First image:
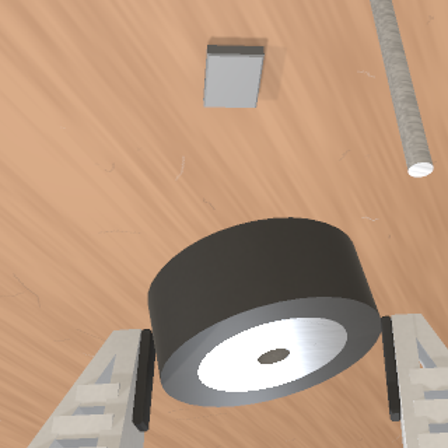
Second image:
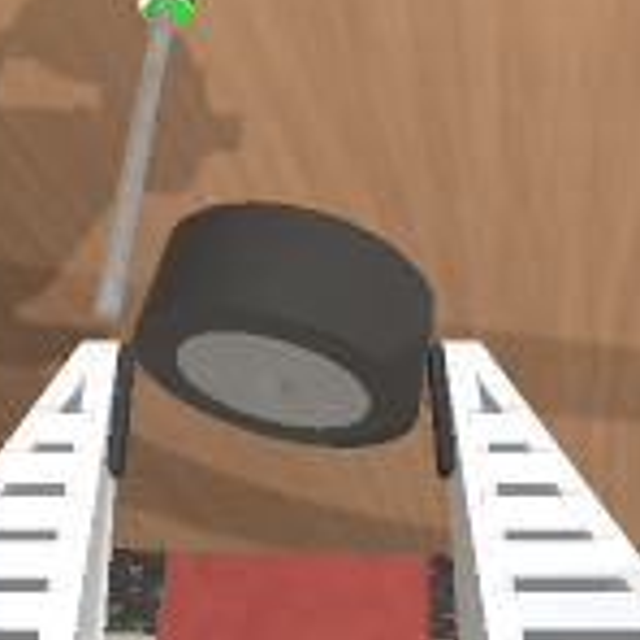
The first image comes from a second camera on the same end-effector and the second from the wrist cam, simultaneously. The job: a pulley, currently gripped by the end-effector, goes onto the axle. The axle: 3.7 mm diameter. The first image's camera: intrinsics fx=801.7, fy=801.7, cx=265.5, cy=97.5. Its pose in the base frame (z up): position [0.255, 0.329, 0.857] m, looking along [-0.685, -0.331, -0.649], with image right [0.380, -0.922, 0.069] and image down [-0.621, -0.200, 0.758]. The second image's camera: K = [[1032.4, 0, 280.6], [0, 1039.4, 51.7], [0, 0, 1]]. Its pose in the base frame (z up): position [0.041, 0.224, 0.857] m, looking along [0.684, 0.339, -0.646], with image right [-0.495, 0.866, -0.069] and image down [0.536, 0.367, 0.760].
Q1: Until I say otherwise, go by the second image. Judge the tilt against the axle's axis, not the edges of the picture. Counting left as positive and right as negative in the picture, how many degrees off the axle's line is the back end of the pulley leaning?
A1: 10°
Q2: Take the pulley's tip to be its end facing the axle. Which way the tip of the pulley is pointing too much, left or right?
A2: It points too much to the right.
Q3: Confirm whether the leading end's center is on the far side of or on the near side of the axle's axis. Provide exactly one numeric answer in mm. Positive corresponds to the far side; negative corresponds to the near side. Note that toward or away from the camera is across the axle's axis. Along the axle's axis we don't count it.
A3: -23.6
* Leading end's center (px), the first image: x=252, y=276
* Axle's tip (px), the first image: x=420, y=169
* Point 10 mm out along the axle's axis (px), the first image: x=434, y=228
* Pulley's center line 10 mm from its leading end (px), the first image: x=267, y=331
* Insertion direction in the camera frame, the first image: [-0.07, -0.76, 0.65]
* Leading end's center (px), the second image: x=299, y=278
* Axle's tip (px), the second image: x=105, y=314
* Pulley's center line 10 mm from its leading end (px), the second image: x=280, y=350
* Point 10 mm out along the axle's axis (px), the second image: x=93, y=381
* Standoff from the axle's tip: 3.1 mm
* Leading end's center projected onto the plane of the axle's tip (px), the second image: x=300, y=256
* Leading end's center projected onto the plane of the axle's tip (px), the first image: x=251, y=260
